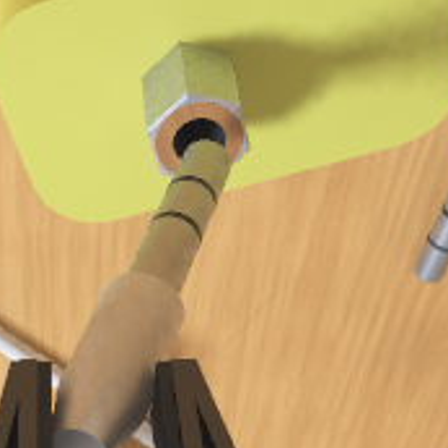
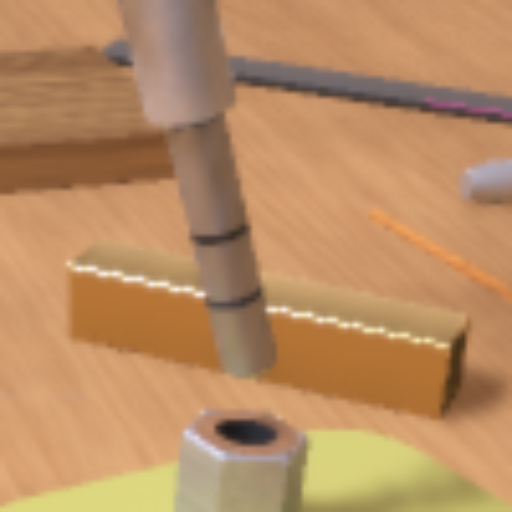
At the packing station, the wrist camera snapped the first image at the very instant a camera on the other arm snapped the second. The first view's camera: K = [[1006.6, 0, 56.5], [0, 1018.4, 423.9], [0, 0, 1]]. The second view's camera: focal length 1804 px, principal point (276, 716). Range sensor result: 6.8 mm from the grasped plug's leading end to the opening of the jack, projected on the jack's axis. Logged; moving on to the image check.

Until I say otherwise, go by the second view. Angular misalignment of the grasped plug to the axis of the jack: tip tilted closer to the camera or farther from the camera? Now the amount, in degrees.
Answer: farther, 7 degrees

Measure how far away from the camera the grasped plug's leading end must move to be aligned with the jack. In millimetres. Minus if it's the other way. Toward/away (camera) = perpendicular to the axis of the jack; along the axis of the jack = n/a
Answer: -2.0

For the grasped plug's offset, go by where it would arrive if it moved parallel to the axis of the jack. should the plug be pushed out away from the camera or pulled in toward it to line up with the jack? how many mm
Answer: pulled in toward the camera, 2.0 mm

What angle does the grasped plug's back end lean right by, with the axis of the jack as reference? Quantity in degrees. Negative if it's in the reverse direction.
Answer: -18

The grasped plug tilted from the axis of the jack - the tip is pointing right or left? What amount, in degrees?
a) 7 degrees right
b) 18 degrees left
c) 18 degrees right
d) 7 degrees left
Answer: c
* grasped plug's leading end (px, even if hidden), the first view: (208, 158)
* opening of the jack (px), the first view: (199, 141)
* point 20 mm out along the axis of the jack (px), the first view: (213, 237)
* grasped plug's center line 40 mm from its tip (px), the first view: (115, 368)
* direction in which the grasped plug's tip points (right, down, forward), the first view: [0.34, -0.70, 0.63]
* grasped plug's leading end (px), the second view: (251, 369)
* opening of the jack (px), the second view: (246, 432)
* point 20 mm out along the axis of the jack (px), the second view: (269, 260)
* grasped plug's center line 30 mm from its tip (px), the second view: (191, 106)
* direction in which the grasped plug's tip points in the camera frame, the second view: [0.19, 0.76, 0.62]
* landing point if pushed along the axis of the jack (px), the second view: (244, 424)
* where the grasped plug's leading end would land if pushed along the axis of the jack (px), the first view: (204, 128)

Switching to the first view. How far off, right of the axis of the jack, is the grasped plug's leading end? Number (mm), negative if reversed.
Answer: 0.9

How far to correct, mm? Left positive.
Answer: 0.9 mm

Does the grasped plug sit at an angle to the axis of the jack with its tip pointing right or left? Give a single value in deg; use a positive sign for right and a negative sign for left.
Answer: 18

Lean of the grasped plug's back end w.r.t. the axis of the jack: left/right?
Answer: left
